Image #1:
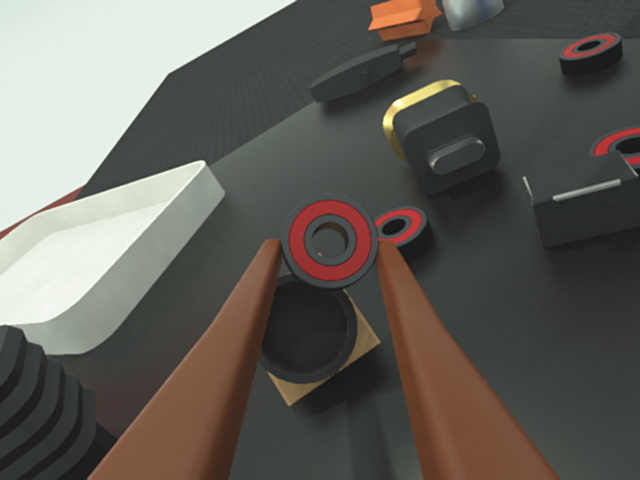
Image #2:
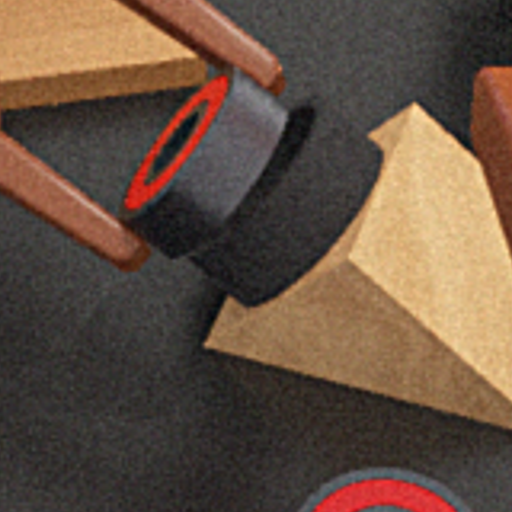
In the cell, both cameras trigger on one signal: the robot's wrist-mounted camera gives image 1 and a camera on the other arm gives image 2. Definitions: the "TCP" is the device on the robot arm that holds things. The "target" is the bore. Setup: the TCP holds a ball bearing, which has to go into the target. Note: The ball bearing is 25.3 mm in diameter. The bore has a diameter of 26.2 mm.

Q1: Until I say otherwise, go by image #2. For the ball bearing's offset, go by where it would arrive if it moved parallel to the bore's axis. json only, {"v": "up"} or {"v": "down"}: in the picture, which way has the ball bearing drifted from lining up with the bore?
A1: {"v": "down"}
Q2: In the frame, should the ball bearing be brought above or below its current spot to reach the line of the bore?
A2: Above
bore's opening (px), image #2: (251, 173)
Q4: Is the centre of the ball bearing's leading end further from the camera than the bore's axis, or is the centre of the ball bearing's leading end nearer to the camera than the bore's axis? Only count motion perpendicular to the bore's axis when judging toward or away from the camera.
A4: nearer
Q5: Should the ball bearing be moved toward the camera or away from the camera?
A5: away from the camera
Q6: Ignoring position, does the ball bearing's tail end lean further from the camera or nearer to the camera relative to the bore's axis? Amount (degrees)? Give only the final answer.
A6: 1° nearer
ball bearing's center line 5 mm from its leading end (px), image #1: (329, 242)
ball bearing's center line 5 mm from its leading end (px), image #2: (196, 157)
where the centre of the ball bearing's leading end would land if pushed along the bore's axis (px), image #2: (269, 217)
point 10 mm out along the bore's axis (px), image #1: (300, 326)
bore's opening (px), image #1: (302, 326)
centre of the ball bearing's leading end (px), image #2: (225, 179)
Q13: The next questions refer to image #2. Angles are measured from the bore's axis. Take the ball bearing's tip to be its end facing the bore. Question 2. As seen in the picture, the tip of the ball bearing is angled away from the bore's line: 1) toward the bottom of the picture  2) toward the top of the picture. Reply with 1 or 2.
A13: 2
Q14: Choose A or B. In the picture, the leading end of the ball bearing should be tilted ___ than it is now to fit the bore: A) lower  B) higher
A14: A
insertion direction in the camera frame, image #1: [0.02, 0.20, 0.98]
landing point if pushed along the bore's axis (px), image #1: (327, 250)
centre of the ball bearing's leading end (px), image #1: (327, 245)
